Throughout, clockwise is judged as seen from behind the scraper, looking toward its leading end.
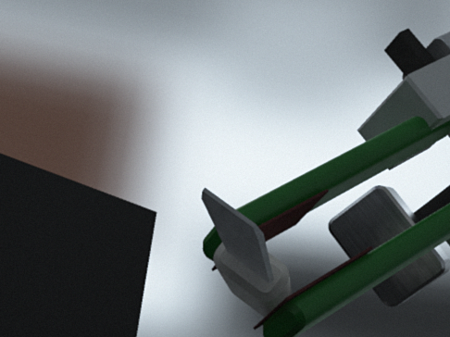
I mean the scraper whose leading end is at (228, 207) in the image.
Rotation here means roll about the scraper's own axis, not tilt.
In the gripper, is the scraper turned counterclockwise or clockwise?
clockwise

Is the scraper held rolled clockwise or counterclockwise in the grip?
clockwise
